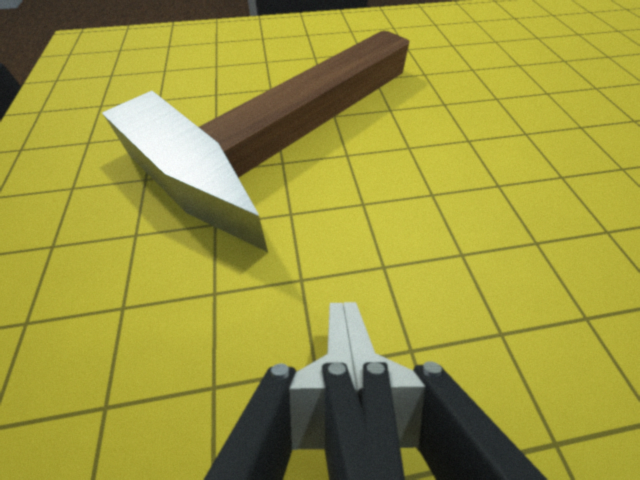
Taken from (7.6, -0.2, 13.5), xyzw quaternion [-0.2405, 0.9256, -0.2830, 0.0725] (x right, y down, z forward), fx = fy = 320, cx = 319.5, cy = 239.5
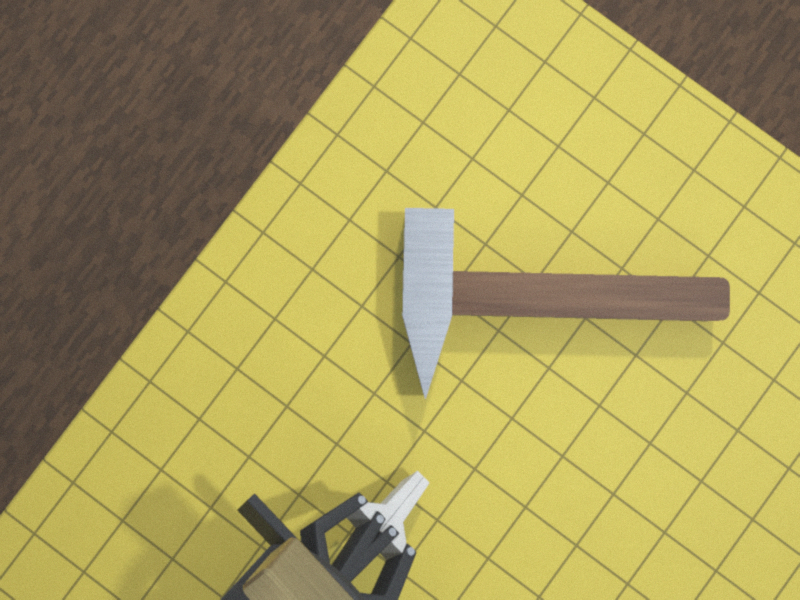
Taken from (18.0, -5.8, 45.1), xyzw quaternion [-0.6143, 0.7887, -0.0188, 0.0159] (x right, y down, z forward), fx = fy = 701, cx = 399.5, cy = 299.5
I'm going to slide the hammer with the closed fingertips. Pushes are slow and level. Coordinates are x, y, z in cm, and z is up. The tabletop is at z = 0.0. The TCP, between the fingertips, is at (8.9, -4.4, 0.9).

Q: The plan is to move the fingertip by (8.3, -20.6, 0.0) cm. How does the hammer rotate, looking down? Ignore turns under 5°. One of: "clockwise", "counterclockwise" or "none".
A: counterclockwise
